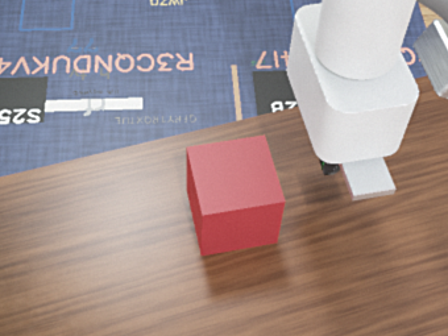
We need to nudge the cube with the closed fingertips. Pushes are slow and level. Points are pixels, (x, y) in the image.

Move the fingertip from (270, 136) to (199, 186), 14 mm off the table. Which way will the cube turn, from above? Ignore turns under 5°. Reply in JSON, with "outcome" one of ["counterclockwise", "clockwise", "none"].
{"outcome": "counterclockwise"}

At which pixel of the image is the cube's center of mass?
(232, 195)

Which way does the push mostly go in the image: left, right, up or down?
left
